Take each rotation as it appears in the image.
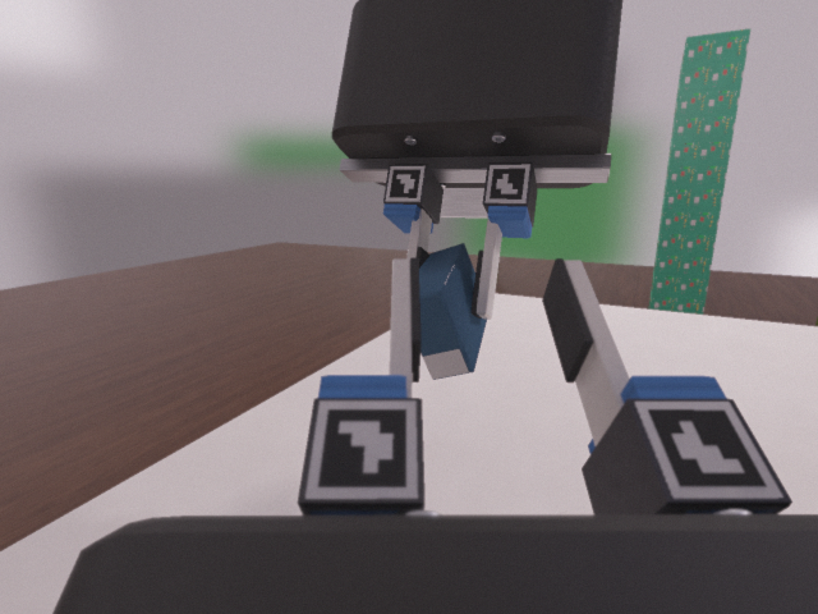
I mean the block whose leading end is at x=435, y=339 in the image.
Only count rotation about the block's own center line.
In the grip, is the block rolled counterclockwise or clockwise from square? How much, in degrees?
Counterclockwise, 19 degrees
